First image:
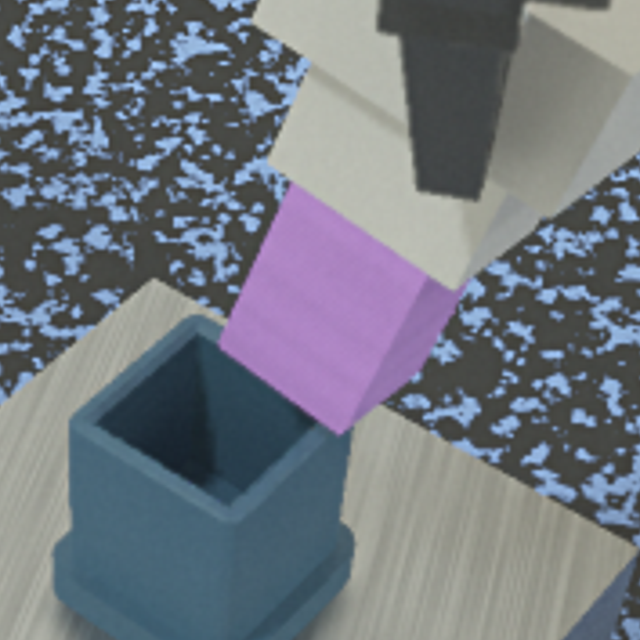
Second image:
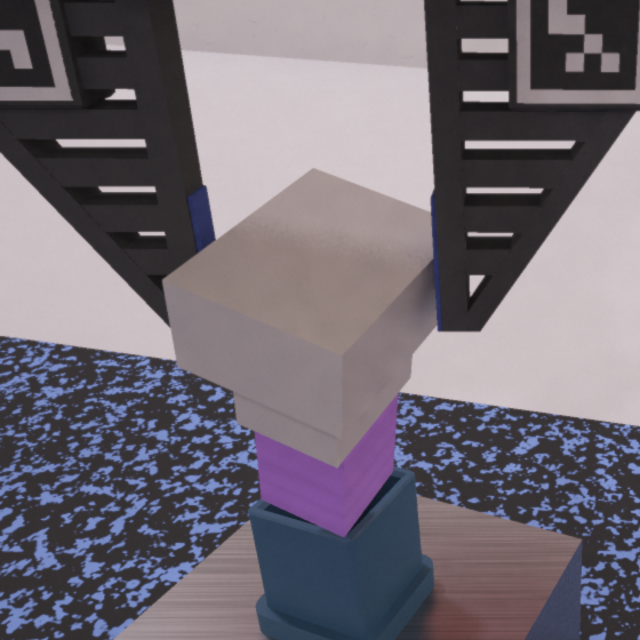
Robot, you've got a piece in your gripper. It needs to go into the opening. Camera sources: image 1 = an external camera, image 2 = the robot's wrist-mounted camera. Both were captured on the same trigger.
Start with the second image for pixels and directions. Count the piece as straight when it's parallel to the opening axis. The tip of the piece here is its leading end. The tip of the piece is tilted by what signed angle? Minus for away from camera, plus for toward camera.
-17°

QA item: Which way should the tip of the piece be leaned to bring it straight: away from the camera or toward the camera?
The tip should be leaned 17° toward the camera.

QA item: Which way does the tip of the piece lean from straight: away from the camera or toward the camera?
The tip leans 17° away from the camera.

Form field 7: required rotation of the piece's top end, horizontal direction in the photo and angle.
Left, 4°

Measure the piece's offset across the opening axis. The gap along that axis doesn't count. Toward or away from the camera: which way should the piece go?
Away from the camera

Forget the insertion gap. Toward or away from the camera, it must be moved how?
Away from the camera

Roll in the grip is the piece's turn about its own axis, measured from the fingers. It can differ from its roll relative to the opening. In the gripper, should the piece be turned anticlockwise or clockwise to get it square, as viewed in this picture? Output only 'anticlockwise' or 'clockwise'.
anticlockwise

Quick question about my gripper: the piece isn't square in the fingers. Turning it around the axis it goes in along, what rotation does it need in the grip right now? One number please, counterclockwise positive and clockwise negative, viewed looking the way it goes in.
23°

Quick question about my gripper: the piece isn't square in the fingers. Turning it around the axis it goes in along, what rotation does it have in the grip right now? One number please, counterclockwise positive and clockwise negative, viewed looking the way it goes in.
-23°
